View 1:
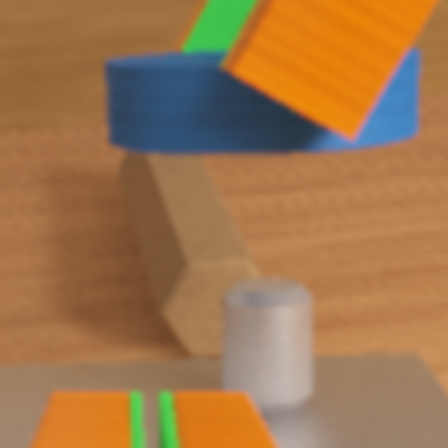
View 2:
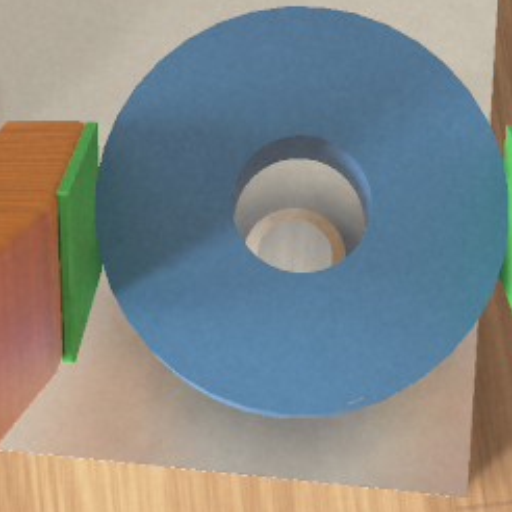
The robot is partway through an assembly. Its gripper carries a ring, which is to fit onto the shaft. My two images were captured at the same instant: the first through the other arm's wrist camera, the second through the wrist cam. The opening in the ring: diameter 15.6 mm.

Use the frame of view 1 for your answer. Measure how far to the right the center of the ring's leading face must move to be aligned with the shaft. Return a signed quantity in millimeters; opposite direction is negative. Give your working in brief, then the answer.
Leading end at [260, 136], shaft at [266, 284]
Gap along the axis ≈ 22.9 mm
Pushed straight on, it lands at [262, 284]
Its miss has a component of 4.2 px to the left
Scale that way ≈ 6.41 px/mm
Offset = 4.2 / 6.41 = 0.7 mm
=> 0.7
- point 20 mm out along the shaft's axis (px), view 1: [265, 156]
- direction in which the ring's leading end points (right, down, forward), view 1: [0.04, 0.95, 0.29]
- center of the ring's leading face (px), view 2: [299, 222]
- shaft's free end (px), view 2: [294, 256]
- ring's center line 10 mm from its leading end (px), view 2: [301, 206]
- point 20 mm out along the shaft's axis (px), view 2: [298, 231]
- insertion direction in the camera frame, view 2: [0.00, 0.24, 0.97]
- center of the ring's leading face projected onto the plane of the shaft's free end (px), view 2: [294, 251]
